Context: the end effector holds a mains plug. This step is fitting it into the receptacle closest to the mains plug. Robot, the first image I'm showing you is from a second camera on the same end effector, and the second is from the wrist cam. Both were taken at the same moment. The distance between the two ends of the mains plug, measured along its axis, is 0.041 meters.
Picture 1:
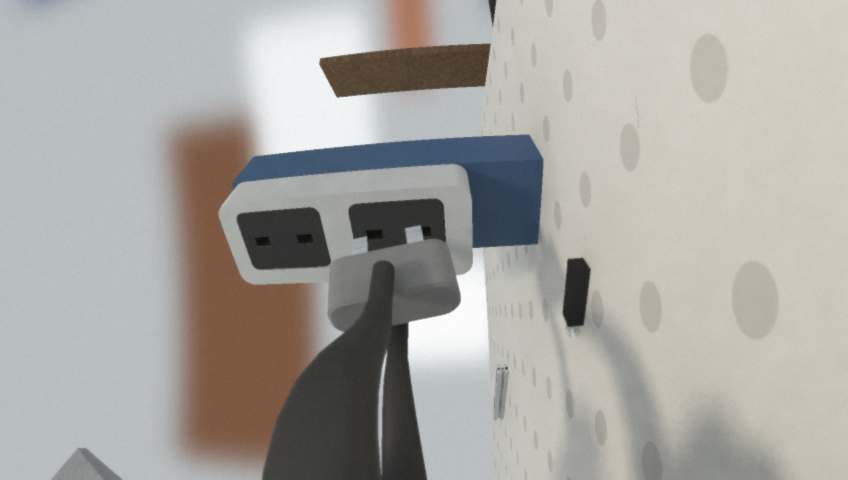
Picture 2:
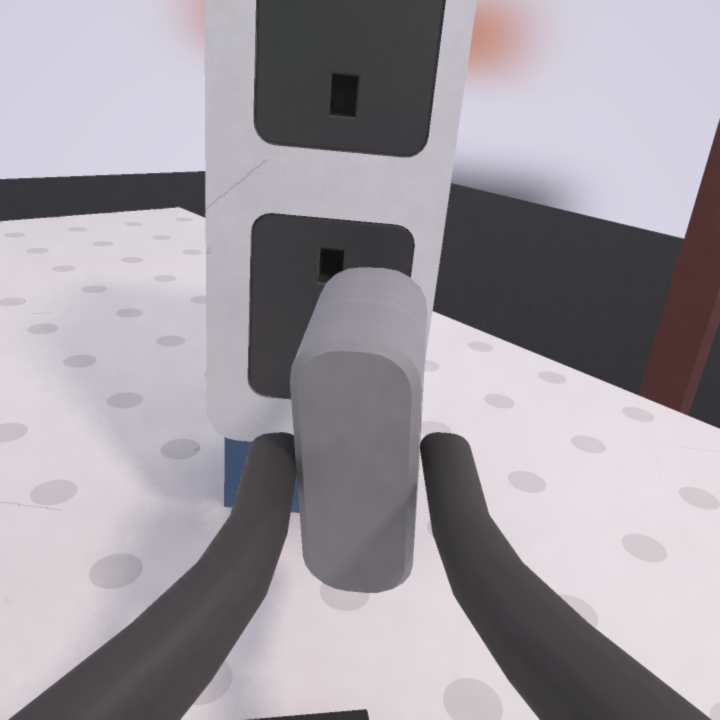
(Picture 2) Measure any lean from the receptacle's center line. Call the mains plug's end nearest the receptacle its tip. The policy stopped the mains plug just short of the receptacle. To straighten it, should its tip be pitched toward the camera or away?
Its tip should be pitched away from the camera.
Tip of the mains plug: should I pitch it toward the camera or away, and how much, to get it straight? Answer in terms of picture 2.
Away, 7°
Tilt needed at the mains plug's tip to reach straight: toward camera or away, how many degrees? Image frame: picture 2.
Away, 7°
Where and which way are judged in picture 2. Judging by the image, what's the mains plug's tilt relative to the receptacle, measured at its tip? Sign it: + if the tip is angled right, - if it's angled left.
6°
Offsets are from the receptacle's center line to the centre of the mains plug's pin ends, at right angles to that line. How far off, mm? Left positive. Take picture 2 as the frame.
-11.4 mm
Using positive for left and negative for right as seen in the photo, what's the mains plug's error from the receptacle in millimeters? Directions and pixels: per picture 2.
-11.4 mm
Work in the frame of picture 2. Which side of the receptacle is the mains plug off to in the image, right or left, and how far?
Right, 11.4 mm
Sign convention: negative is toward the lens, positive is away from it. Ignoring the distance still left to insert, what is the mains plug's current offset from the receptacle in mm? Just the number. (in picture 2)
-2.1
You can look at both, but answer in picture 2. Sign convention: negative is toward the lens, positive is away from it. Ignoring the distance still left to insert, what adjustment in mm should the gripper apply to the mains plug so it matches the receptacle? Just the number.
2.1
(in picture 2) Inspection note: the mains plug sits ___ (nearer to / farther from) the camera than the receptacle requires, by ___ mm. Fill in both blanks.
Nearer to, 2.1 mm
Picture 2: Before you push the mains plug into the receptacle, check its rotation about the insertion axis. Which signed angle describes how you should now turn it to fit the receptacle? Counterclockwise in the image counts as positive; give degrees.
-5°
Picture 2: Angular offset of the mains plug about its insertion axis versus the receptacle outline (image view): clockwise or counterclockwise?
counterclockwise
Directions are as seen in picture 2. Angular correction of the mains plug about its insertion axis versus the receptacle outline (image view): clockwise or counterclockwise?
clockwise
